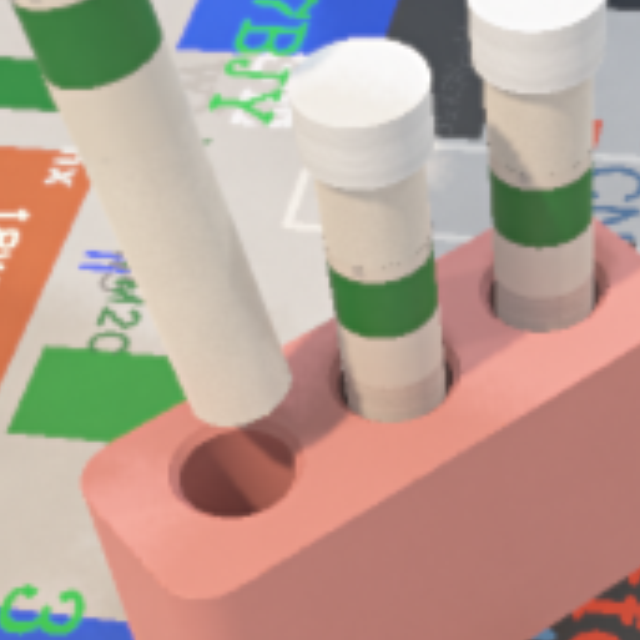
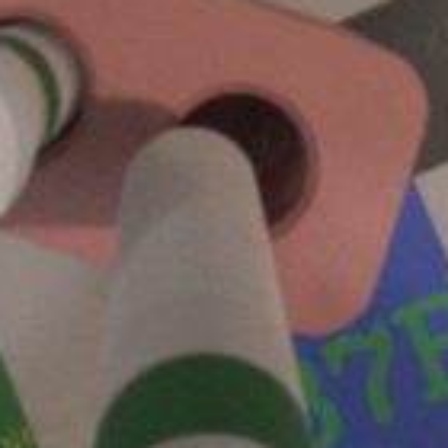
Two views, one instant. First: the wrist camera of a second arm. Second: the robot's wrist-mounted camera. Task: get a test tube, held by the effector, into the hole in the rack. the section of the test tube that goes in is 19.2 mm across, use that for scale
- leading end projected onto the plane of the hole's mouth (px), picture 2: (191, 175)
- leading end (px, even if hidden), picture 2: (189, 190)
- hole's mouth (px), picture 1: (236, 466)

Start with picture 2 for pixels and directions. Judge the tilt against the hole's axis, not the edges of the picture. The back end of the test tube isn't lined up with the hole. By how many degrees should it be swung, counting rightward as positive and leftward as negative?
-2.6°

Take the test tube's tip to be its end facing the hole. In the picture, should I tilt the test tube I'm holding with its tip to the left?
No
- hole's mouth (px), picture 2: (237, 165)

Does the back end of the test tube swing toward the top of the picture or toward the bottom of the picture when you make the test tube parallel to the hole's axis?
up

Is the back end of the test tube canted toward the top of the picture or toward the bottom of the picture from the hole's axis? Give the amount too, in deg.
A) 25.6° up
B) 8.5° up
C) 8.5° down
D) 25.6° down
C
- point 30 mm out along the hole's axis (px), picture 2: (239, 205)
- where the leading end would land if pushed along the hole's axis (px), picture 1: (252, 439)
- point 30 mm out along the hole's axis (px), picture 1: (206, 344)
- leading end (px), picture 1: (242, 392)
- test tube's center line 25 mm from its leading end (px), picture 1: (197, 283)

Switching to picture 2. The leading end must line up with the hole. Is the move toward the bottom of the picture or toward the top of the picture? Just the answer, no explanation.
up

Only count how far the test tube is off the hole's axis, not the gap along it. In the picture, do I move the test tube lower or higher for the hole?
Move it higher in the picture.

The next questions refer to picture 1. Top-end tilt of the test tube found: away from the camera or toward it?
The top end is tilted 4.5° away from the camera.
